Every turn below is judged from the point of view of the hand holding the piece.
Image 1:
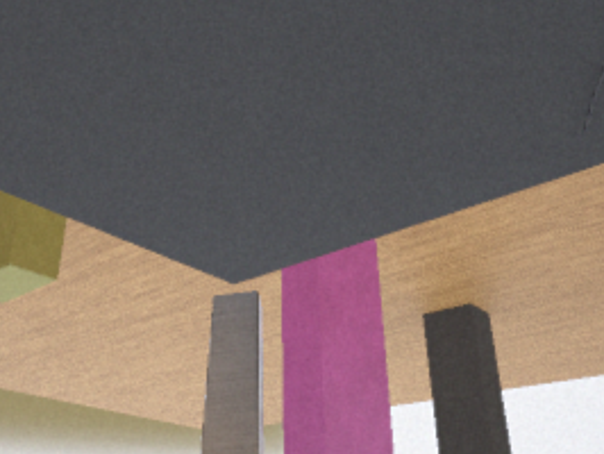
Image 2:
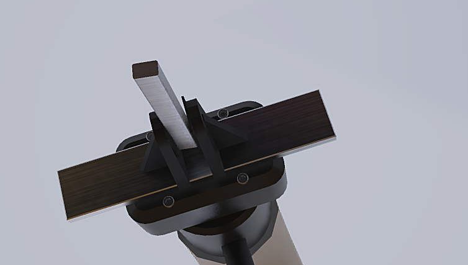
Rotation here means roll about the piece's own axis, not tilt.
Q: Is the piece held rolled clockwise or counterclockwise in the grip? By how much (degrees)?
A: 10° counterclockwise
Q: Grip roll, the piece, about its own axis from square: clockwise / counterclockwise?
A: Counterclockwise
